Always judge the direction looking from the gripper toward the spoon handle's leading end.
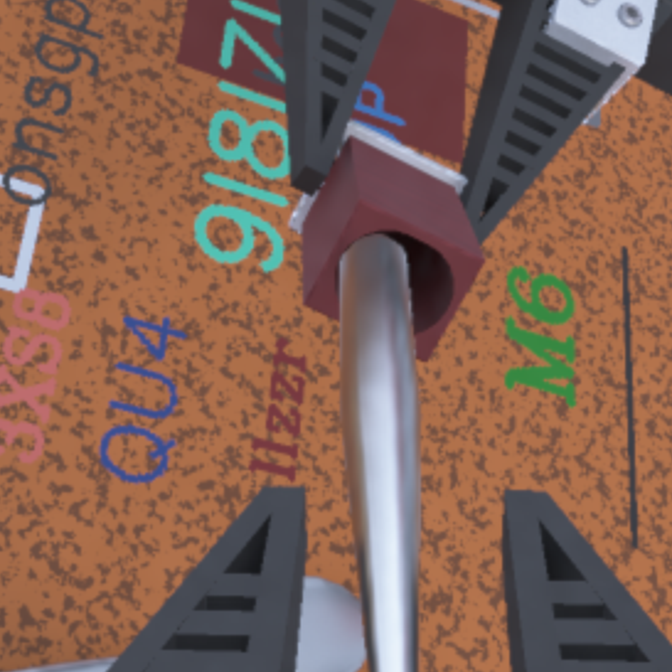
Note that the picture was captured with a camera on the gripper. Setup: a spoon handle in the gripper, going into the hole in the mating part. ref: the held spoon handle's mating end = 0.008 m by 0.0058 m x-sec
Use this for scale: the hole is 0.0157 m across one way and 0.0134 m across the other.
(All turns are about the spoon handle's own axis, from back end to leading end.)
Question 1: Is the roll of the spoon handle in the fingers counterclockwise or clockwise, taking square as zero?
counterclockwise
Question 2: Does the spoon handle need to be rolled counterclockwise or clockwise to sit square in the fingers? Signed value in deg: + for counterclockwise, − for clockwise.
-15
